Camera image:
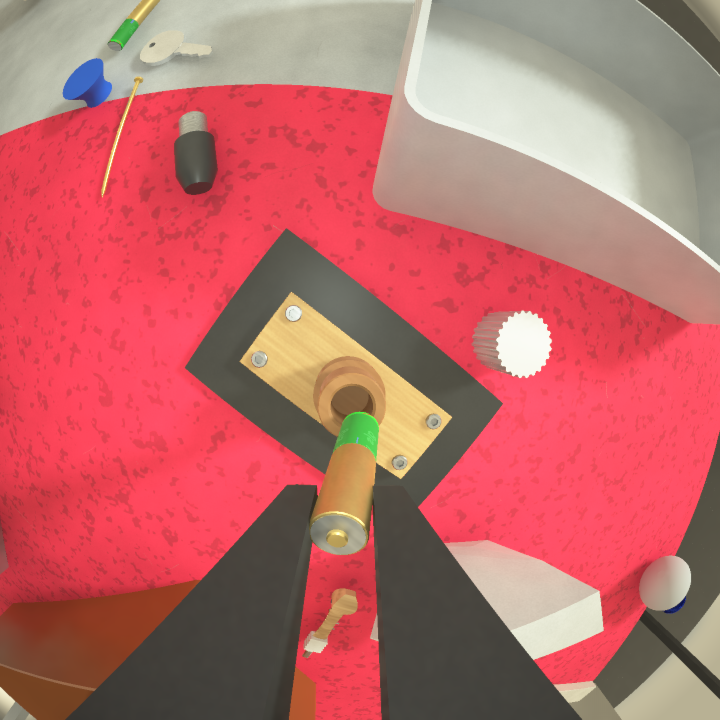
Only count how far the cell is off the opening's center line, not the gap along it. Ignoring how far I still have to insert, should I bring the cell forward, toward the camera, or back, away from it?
I should bring it forward.
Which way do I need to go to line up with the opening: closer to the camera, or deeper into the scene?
Closer to the camera.
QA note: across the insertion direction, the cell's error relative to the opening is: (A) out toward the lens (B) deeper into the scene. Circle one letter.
B
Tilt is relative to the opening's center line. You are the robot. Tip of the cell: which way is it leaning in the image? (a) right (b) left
a
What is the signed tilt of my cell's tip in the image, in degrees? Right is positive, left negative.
11°
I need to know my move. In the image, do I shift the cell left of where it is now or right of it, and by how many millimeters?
Left of it, 1 mm
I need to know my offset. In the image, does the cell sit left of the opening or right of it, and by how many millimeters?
Right of it, 1 mm
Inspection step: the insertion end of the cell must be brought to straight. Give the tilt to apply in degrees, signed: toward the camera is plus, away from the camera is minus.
-5°
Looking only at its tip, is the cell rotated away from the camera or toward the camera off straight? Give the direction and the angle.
Toward the camera, 5°
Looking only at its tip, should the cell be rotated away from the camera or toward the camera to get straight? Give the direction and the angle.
Away from the camera, 5°
